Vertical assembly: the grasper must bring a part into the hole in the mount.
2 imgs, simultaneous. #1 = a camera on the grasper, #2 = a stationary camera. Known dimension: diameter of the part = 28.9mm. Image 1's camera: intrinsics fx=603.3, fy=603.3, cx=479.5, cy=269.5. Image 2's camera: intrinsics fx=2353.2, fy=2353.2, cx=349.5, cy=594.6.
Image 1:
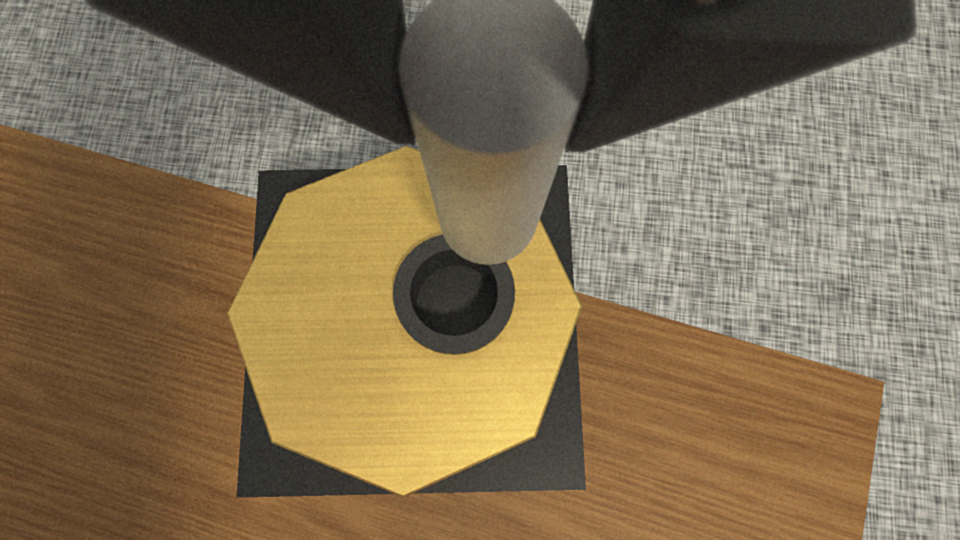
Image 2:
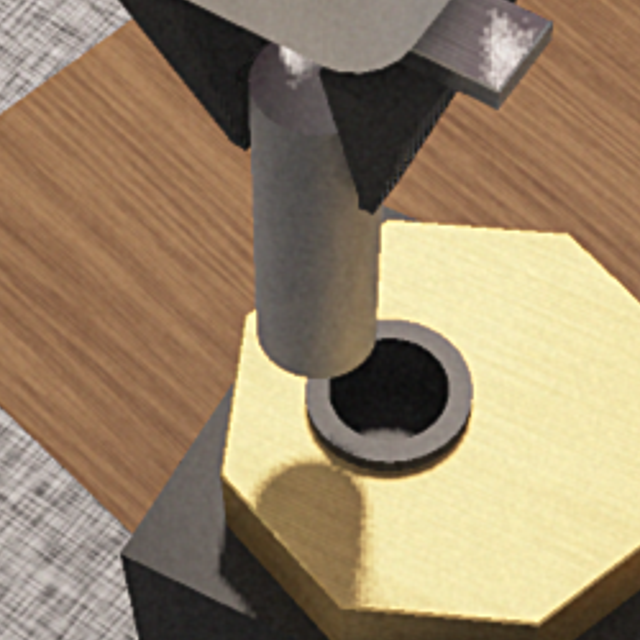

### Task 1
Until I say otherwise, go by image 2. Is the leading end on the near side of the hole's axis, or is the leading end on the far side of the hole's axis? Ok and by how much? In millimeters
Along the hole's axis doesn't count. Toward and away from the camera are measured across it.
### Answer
near side, 7.0 mm

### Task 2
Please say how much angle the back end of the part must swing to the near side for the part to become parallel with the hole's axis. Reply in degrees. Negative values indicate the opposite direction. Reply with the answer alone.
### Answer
+2

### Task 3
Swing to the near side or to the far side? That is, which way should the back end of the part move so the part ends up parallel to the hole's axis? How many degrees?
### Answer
near side, 2°

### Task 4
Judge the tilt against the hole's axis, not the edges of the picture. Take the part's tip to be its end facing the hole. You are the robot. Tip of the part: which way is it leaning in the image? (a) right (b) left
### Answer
b

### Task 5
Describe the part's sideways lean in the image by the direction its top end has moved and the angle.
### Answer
Right, 2°
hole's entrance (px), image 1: (454, 291)
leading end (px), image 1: (488, 216)
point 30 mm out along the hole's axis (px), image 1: (450, 272)
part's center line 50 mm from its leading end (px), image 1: (490, 153)
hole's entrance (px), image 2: (389, 388)
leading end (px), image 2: (316, 329)
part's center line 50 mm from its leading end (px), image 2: (317, 194)
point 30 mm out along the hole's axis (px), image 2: (388, 322)
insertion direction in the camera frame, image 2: [0.02, 0.46, 0.89]
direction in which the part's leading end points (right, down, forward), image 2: [-0.02, 0.49, 0.87]
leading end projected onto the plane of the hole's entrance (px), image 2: (320, 413)
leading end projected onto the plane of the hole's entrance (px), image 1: (486, 250)

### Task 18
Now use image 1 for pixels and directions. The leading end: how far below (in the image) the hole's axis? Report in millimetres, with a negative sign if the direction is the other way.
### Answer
-14.9

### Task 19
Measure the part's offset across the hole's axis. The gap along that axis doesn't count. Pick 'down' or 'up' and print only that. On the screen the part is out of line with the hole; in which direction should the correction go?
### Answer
down

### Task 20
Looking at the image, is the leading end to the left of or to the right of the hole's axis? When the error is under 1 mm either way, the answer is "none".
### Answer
right

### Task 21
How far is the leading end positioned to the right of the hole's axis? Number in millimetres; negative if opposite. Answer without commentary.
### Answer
+11.4
